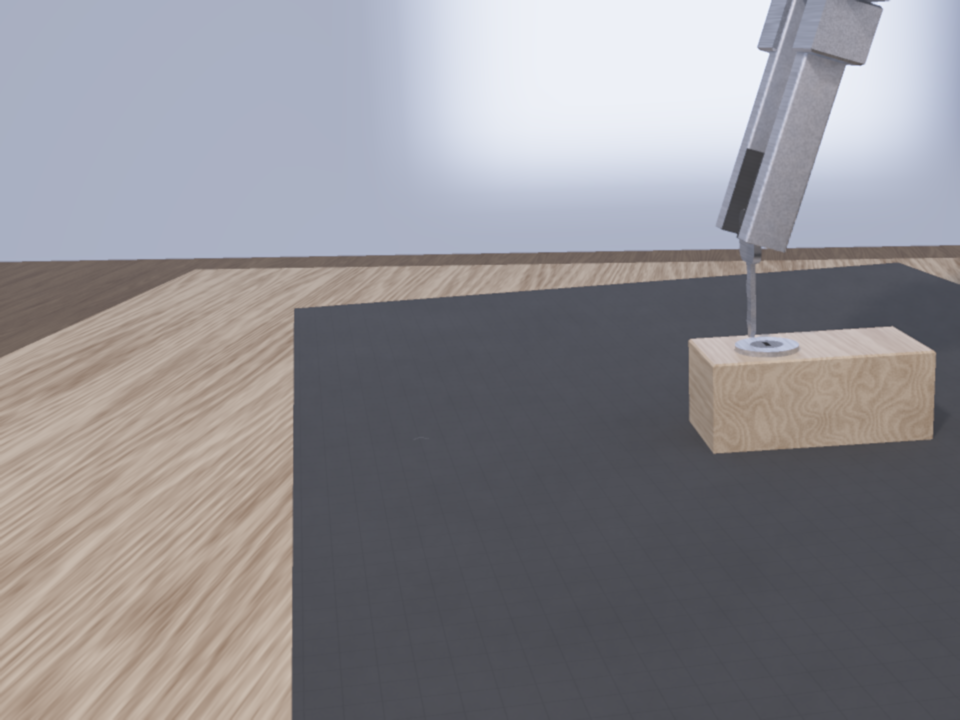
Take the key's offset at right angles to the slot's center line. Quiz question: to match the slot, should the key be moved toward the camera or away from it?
Toward it

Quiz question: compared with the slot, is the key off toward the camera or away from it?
Away from it

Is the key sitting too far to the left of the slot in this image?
Yes

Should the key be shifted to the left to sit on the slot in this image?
No

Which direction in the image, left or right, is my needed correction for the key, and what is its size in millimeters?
Right, 5.8 mm
